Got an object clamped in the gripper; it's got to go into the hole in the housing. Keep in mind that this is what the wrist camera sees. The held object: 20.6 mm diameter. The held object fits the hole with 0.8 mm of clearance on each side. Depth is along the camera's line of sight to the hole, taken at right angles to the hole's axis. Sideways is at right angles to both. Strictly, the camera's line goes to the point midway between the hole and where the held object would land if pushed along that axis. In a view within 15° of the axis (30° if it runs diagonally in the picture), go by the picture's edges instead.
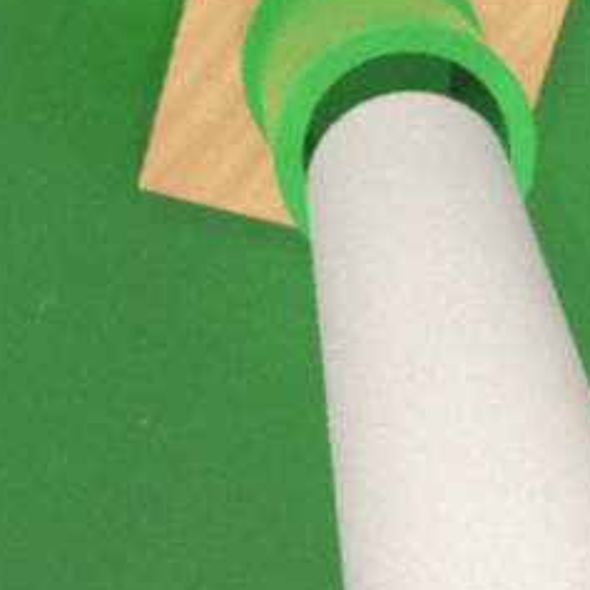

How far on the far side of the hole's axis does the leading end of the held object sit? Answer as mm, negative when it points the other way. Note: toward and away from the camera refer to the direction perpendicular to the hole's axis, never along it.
+0.4

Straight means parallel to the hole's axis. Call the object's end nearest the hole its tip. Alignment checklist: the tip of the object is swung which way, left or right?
right

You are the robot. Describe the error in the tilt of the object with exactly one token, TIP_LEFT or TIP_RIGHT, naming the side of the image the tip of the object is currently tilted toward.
TIP_RIGHT

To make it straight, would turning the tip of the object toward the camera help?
No

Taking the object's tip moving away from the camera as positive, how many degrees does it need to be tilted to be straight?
7.5°
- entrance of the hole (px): (407, 155)
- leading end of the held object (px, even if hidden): (407, 178)
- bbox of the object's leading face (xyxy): [325, 103, 487, 250]
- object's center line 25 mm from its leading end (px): (434, 298)
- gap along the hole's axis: 6.1 mm
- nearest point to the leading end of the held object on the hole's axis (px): (415, 170)
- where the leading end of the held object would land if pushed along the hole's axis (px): (399, 162)
